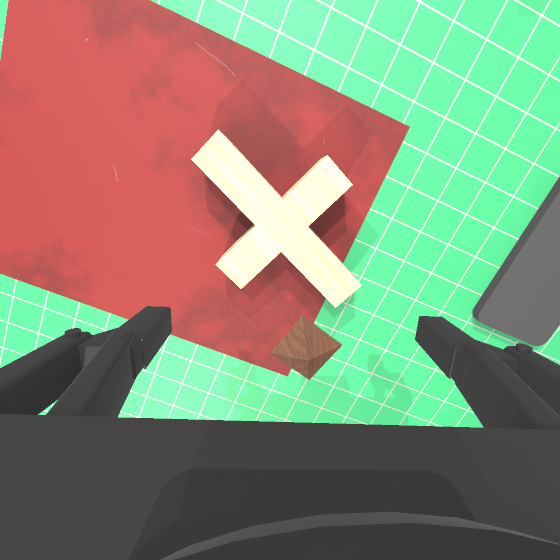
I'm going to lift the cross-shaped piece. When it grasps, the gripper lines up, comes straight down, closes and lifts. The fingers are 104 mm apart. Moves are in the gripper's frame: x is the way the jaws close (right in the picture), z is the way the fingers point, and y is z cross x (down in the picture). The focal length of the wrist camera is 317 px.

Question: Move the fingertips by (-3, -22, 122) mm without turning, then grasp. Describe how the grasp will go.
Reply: It's held firmly, and lifts cleanly.

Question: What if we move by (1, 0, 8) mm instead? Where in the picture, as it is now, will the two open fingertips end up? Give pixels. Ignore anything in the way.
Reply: (178, 311) and (410, 320)

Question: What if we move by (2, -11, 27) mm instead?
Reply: (191, 276) and (401, 284)
